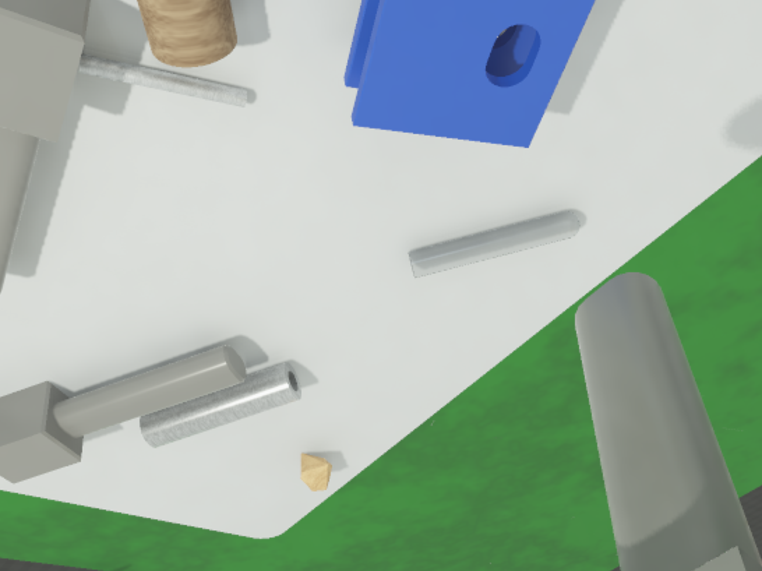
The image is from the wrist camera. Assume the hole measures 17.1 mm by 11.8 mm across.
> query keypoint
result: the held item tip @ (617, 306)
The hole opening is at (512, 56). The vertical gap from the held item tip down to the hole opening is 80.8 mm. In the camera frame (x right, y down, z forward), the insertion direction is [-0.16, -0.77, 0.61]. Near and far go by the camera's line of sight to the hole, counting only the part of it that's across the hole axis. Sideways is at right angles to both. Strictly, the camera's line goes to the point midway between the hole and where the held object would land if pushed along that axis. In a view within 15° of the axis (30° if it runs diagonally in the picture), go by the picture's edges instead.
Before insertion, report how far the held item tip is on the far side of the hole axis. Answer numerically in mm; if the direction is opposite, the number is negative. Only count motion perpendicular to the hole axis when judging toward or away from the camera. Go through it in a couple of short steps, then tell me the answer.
Tip at (617, 306), hole at (512, 56)
Gap along the axis ≈ 80.8 mm
Pushed straight in, it lands at (512, 56)
Its miss has a component of 0.2 px towards the camera
Scale that way ≈ 3.46 px/mm
Offset = 0.2 / 3.46 = 0.1 mm
So: -0.1
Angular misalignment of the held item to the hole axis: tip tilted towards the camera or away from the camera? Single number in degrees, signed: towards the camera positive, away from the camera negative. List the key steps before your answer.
If it were straight, the held item would be seen about 54° from end-on
It's seen about 33° from end-on
Its back end leans 54 - 33 = 21° towards the camera, so its tip points away from the camera
So: -21
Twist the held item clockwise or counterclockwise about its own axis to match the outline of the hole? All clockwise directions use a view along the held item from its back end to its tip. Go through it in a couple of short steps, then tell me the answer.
Across its tip, its midline runs from (587, 329) to (648, 281)
Matched to the hole, that would run from (602, 337) to (633, 273)
So it's rolled about 28° clockwise
So: Counterclockwise
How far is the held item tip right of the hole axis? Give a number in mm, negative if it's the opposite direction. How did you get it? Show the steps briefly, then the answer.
Tip at (617, 306), hole at (512, 56)
Gap along the axis ≈ 80.8 mm
Pushed straight in, it lands at (512, 56)
Its miss has a component of 0.3 px left
Scale that way ≈ 4.27 px/mm
Offset = 0.3 / 4.27 = 0.1 mm
So: -0.1
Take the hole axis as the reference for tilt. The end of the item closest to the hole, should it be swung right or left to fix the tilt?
It should be swung left.
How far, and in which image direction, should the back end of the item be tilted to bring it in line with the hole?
4° to the right
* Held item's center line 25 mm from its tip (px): (640, 389)
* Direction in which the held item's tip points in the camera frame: [0.06, -0.56, 0.83]
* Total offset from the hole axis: 0.1 mm
